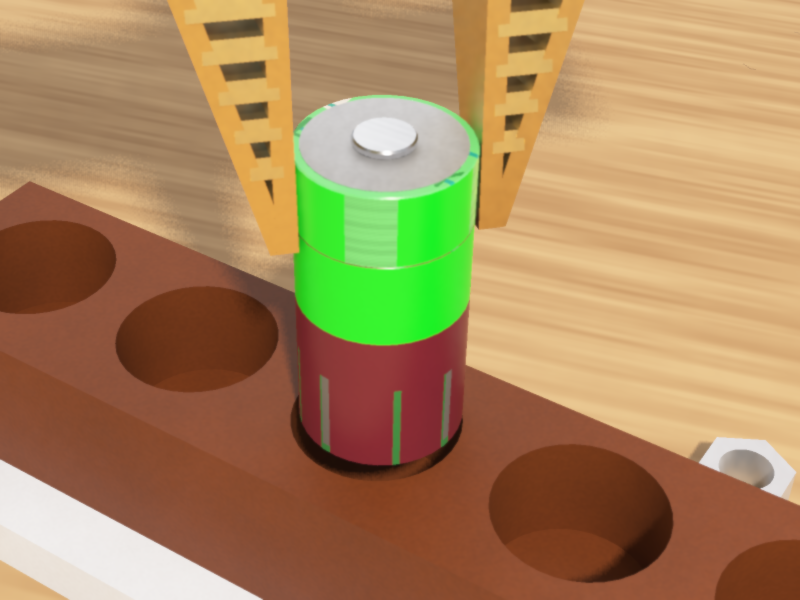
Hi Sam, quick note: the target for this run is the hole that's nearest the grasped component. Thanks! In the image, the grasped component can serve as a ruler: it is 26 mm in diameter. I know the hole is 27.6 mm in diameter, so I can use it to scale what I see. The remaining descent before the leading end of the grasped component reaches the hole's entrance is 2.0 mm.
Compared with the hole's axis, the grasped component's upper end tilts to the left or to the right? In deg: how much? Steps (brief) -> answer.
Tip at [381, 407]
50 mm back along its center line: [384, 142]
If it were straight, that would be at [385, 142]
The difference has a component of 0.5 px to the left
At about 7.33 px/mm, that's 0.5 / 7.33 = 0.1 mm
Its upper end leans asin(0.1 / 50) = 0° that way
So: 0°
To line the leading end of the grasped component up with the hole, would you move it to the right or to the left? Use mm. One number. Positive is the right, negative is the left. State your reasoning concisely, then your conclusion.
Tip at [381, 407], hole at [376, 417]
Gap along the axis ≈ 2.0 mm
Pushed straight in, it lands at [380, 416]
Its miss has a component of 4.2 px to the right
Scale that way ≈ 6.25 px/mm
Offset = 4.2 / 6.25 = 0.7 mm
So: -0.7
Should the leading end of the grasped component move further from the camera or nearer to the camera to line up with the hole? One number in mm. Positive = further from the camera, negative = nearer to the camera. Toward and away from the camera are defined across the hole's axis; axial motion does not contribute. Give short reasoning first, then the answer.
Tip at [381, 407], hole at [376, 417]
Gap along the axis ≈ 2.0 mm
Pushed straight in, it lands at [380, 416]
Its miss has a component of 0.9 px further from the camera
Scale that way ≈ 4.37 px/mm
Offset = 0.9 / 4.37 = 0.2 mm
So: -0.2
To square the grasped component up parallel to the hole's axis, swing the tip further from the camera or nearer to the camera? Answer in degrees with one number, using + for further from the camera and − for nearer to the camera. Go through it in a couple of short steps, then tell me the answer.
If it were straight, the grasped component would be seen about 46° from end-on
It's seen about 46° from end-on
Its upper end leans 46 - 46 = 0°
So: 0
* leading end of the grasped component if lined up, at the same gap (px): [376, 408]
